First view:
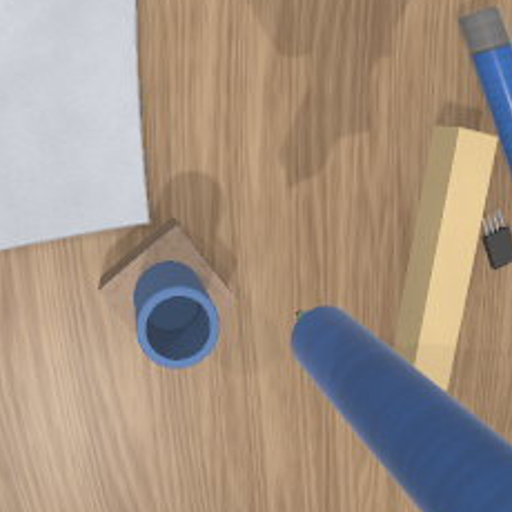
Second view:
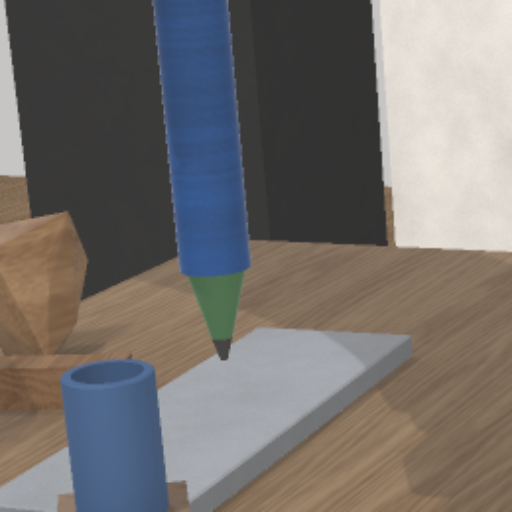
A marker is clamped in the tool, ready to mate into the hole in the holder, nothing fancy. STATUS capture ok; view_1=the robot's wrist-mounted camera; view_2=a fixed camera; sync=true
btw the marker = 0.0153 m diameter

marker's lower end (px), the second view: x=224, y=359
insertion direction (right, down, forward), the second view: [0.07, 0.96, 0.28]
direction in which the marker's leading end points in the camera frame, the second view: [0.07, 0.96, 0.28]
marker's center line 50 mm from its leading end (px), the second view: x=202, y=130
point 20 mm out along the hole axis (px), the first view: x=186, y=355
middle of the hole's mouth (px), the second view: x=107, y=372

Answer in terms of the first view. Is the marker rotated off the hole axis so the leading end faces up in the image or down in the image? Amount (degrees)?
0 deg
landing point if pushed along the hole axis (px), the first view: x=293, y=308
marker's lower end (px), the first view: x=298, y=313
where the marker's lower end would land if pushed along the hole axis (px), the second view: x=226, y=380
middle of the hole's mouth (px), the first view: x=178, y=328
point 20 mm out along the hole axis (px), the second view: x=97, y=286

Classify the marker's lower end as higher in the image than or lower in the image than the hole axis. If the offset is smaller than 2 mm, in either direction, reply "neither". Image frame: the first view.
neither

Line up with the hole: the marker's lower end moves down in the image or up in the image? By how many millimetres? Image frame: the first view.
down, 0.2 mm

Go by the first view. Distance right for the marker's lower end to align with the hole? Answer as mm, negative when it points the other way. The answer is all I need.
-29.9

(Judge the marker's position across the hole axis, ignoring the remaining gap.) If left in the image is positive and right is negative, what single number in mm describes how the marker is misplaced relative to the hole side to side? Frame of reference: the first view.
-29.9 mm
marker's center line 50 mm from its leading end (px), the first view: x=375, y=389

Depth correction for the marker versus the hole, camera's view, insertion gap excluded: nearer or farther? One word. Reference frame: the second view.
farther
